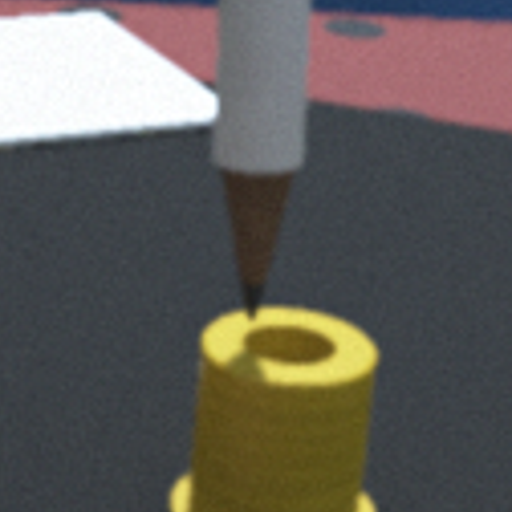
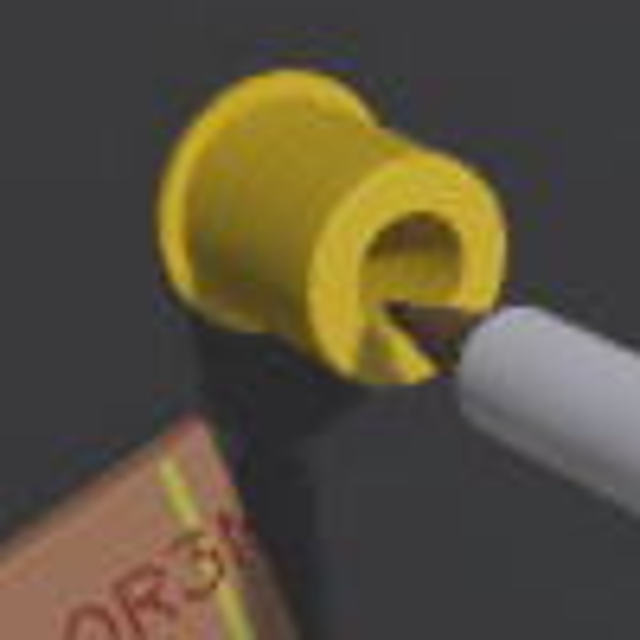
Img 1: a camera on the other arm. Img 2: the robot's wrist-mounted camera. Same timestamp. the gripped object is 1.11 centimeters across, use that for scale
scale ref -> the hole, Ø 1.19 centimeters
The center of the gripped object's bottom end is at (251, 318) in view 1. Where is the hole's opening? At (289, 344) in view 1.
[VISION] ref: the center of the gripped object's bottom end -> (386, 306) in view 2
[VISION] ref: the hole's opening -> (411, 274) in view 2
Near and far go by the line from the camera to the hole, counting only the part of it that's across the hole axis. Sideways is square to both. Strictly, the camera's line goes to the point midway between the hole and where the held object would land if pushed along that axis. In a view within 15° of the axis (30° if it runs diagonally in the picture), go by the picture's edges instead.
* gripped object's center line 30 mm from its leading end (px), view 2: (577, 403)
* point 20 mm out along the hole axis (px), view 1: (304, 194)
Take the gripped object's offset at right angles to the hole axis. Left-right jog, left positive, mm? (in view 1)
-5.0 mm
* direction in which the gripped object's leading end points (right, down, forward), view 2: [-0.67, -0.19, 0.72]
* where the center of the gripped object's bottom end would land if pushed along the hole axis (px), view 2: (366, 295)
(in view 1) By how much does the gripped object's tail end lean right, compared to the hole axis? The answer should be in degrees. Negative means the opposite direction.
-3
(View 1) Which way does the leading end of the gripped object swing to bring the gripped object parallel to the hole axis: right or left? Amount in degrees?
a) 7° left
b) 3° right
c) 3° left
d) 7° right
c
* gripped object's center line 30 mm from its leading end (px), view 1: (261, 84)
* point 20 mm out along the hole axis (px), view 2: (545, 343)
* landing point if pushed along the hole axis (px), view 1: (249, 341)
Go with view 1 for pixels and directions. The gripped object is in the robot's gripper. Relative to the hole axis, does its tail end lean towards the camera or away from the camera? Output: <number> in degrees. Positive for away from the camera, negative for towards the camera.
4
